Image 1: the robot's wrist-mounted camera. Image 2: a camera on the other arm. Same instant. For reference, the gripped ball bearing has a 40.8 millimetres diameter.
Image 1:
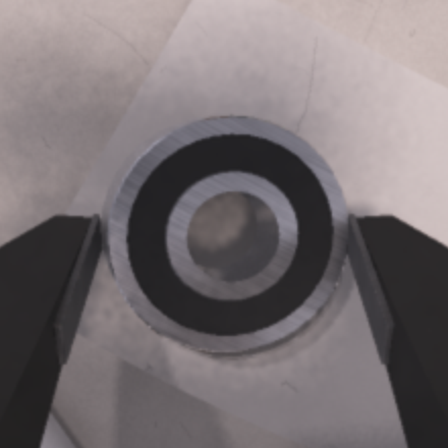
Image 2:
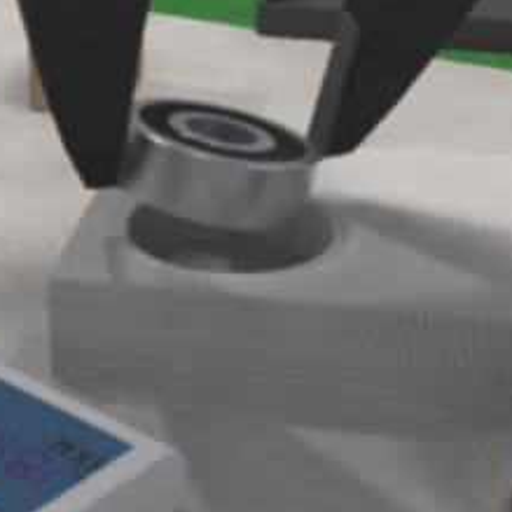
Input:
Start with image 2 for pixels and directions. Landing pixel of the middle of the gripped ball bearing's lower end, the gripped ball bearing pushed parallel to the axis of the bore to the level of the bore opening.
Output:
(204, 215)

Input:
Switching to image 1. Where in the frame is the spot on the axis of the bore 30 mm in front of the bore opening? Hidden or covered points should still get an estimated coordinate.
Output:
(234, 289)

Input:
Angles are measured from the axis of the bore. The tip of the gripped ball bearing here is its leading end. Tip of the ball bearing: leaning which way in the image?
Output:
Left

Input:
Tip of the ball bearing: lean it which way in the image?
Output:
Right

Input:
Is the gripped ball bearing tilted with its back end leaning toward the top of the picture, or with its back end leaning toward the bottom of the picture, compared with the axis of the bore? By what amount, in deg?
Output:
0 deg

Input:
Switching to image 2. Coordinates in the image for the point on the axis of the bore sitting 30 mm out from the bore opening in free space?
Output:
(235, 86)

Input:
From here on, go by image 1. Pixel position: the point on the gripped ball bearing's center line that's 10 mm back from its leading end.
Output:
(229, 234)

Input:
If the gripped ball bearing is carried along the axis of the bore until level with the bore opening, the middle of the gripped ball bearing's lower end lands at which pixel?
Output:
(215, 223)

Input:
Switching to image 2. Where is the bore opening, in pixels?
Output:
(230, 226)

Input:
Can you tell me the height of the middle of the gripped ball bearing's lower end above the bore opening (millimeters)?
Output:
6

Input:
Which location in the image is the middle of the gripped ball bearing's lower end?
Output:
(205, 189)

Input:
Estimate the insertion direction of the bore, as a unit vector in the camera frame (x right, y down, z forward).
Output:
[0.06, 0.88, 0.48]

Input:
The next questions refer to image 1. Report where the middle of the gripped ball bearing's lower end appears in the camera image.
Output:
(215, 227)

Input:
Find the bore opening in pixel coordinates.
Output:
(231, 256)

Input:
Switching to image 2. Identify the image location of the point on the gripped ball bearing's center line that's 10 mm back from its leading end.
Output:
(218, 144)

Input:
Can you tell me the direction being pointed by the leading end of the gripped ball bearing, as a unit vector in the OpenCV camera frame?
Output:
[-0.17, 0.88, 0.43]

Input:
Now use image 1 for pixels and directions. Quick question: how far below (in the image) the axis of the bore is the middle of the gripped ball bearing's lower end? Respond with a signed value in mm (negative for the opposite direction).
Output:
-7

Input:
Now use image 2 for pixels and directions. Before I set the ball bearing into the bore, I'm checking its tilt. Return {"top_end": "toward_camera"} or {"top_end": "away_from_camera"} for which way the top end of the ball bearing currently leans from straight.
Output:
{"top_end": "away_from_camera"}
